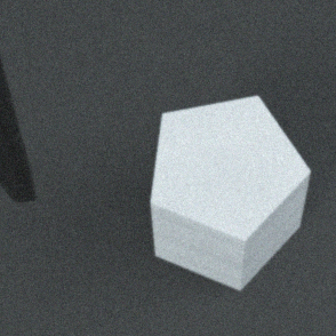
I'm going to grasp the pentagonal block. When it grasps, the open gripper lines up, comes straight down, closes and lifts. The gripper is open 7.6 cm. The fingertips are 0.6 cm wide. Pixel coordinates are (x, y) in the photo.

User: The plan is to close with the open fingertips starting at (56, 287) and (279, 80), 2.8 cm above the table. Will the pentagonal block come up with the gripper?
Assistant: Yes.
